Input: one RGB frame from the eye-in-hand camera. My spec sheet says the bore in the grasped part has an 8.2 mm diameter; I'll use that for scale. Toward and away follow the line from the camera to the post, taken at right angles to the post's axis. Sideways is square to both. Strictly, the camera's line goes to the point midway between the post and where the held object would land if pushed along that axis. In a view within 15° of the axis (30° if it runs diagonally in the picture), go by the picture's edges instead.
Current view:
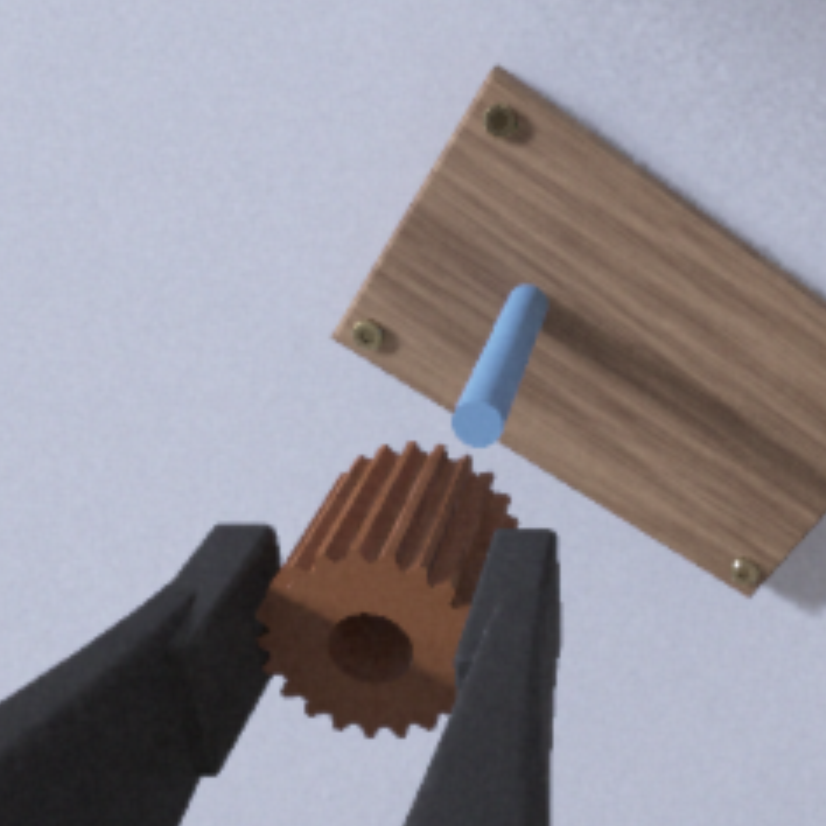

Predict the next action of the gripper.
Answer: Move the grasped part 1.0 mm right and 0.9 mm to the near side. Then guide it straight on.
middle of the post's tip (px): (477, 424)
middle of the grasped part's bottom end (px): (423, 527)
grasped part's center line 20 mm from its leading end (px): (378, 630)
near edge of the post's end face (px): (486, 403)
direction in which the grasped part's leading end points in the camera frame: [0.02, -0.46, 0.89]
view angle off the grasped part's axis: 32.7 deg
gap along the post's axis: 27.3 mm
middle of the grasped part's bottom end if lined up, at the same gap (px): (435, 524)
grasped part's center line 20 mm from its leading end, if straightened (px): (378, 630)
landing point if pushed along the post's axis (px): (467, 427)
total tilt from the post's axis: 0.0 deg
